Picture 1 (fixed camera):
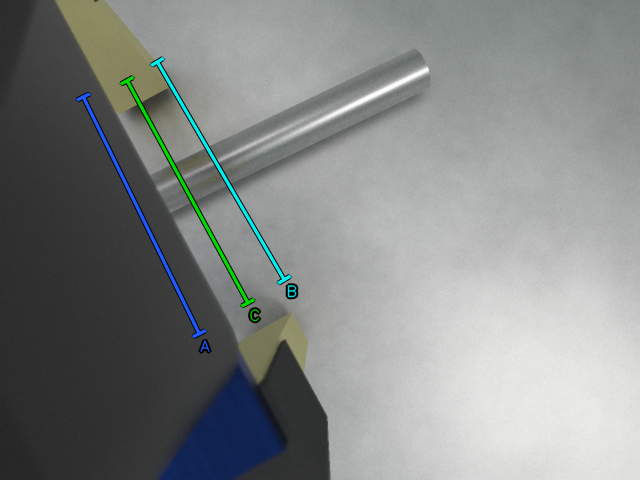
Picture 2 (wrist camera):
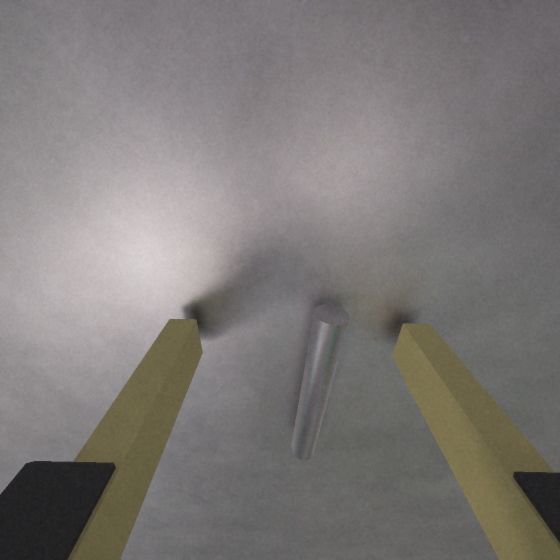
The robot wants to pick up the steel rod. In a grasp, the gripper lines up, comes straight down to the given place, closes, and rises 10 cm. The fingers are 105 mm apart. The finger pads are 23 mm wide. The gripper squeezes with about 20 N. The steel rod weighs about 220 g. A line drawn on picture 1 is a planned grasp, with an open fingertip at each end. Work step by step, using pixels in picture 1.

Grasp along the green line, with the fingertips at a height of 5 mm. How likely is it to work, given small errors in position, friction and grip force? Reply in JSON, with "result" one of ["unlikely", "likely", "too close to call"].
Open fingertips: (127, 80) and (247, 302)
Way in: clear.
The fingers overlap it by 12 mm from their tips.
Width at the pads: 17 mm
Once gripped, the pads press on it head-on.
Weight: about 220 g
Center of mass: (284, 134), 46 mm horizontally from the middle of where it's gripped
The pads can hold that.
Answer: {"result": "likely"}
